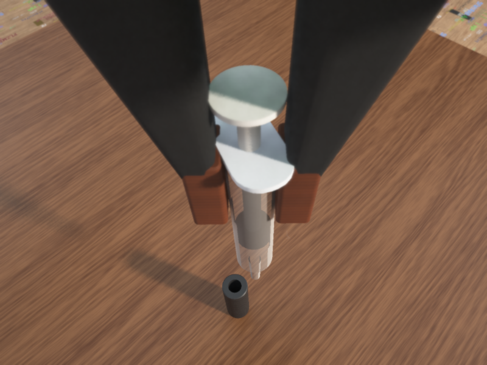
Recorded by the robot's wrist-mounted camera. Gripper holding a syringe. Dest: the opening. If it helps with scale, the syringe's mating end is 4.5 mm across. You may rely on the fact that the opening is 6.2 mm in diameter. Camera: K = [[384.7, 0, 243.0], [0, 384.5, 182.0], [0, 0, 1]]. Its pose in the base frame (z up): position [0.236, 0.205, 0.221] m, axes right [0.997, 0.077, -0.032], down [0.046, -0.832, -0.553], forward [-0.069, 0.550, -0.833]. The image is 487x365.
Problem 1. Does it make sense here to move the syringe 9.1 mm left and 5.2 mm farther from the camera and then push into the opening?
Yes. It's already straight, so go ahead.
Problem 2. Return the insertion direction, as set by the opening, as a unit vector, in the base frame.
[0.00, 0.00, -1.00]
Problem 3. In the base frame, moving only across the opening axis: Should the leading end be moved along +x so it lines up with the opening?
no
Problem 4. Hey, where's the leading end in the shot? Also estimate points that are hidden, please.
(255, 275)
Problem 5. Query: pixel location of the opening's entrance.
(234, 286)
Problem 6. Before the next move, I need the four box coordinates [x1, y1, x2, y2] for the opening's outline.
[228, 279, 241, 292]
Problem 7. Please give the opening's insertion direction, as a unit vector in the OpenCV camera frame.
[0.03, 0.55, 0.83]
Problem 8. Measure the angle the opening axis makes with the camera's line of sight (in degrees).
19
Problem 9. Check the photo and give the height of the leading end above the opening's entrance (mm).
25.5
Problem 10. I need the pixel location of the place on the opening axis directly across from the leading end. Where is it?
(231, 265)
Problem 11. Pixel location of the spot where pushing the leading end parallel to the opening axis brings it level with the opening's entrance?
(255, 295)
